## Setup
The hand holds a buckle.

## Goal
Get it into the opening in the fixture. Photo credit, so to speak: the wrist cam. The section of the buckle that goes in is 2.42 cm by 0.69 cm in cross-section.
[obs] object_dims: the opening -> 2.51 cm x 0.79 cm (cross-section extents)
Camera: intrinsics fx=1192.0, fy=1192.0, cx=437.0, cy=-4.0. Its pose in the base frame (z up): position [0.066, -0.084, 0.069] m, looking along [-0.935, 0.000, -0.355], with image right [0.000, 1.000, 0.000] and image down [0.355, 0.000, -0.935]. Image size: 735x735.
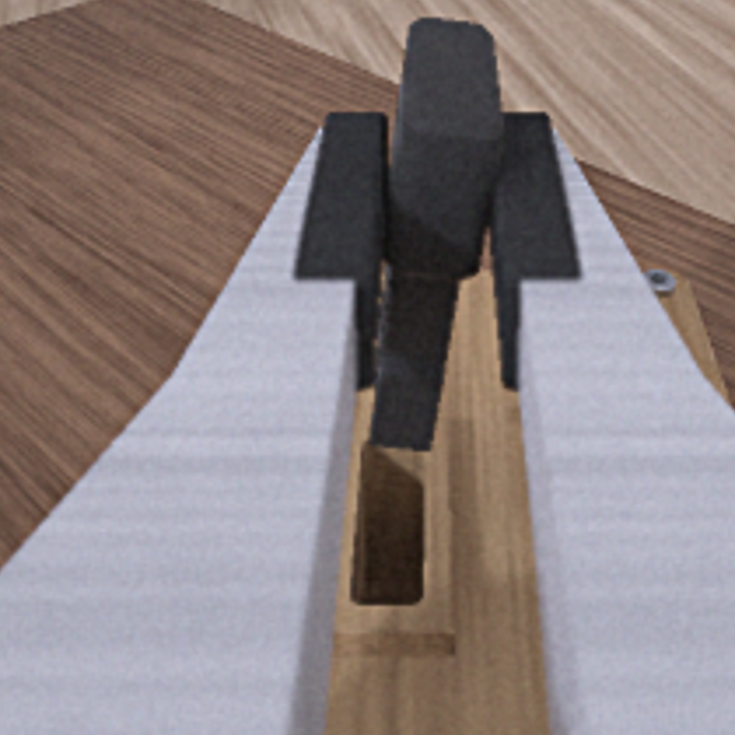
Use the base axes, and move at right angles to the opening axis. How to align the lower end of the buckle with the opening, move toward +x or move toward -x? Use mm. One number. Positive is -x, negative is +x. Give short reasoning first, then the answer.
Move to the right ≈ -1.6 mm, along [-0.04, 1.00, 0.00]
Move away from the viewer ≈ -8.0 mm, along [-1.00, -0.04, 0.00]
x: -1.6 × -0.04 + -8.0 × -1.0 = 8.1 mm
Final answer: -8.1
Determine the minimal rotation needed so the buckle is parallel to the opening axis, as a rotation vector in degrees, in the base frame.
[8, 0, 0]
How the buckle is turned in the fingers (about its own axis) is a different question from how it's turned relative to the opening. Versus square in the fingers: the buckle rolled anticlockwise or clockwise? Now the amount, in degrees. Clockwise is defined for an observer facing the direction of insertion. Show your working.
Across its tip, its midline runs from [373, 379] to [431, 386]
Square in the fingers, that would run from [373, 379] to [431, 386]
So it's rolled about 0°
Final answer: 0°
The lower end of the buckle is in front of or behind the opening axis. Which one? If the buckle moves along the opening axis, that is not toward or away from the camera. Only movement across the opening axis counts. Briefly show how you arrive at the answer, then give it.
Tip at [402, 383], opening at [390, 514]
Gap along the axis ≈ 11.7 mm
Pushed straight in, it lands at [403, 462]
Its miss has a component of 50.8 px away from the viewer
Scale that way ≈ 6.31 px/mm
Offset = 50.8 / 6.31 = 8.1 mm
Final answer: Behind
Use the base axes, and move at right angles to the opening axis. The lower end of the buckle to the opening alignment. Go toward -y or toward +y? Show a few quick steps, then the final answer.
Move to the right ≈ -1.6 mm, along [-0.04, 1.00, 0.00]
Move away from the viewer ≈ -8.0 mm, along [-1.00, -0.04, 0.00]
y: -1.6 × 1.0 + -8.0 × -0.04 = -1.3 mm
Final answer: -y
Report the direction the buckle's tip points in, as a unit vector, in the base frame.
[0.00, -0.14, -0.99]
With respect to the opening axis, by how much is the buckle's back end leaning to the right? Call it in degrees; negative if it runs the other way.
8
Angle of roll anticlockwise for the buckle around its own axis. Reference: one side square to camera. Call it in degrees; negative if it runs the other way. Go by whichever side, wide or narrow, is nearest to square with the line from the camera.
4
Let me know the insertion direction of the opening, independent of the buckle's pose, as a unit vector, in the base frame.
[0.00, 0.00, -1.00]
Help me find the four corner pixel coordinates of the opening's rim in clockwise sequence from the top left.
[362, 436], [425, 436], [423, 605], [348, 605]
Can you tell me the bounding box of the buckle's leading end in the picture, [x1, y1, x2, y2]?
[368, 323, 432, 452]
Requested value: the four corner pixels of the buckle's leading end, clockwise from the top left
[377, 323], [432, 329], [431, 452], [368, 445]
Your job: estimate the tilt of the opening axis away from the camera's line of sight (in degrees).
46
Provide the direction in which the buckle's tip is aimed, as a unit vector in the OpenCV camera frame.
[-0.14, 0.93, 0.35]
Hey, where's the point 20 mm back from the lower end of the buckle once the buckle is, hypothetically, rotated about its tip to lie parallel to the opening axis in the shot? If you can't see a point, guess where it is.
[400, 235]
